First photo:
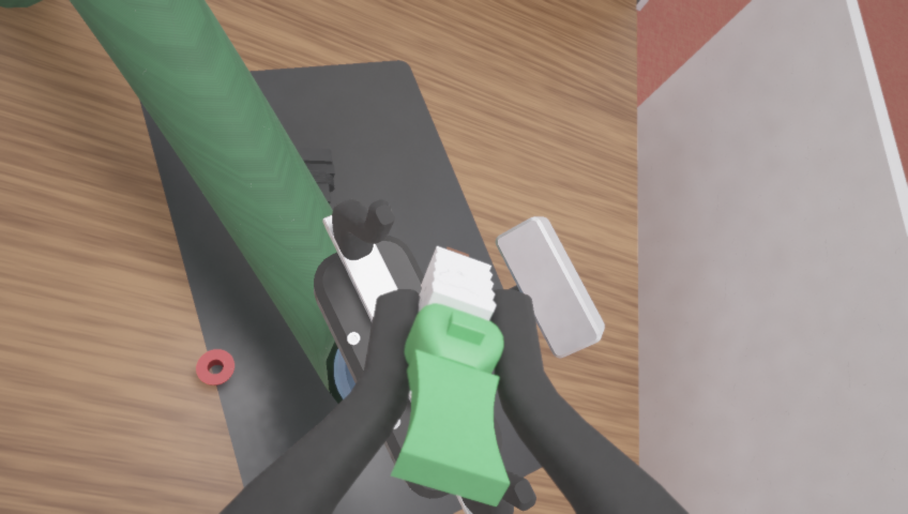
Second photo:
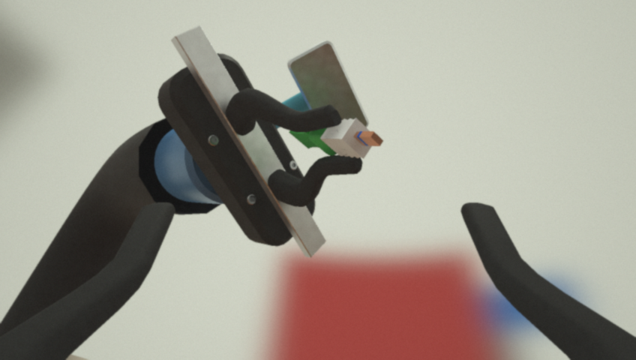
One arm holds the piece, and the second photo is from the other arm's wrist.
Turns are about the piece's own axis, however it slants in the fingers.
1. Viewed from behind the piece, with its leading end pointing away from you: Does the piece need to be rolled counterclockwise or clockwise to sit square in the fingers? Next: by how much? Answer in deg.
21 degrees counterclockwise

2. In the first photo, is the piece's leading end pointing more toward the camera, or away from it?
Away

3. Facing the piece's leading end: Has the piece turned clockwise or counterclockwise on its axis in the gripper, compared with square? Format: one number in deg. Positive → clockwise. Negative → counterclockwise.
-21

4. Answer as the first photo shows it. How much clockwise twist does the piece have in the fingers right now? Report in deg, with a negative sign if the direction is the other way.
21

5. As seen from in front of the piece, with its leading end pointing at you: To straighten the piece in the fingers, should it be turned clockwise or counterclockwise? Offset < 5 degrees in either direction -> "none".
Clockwise
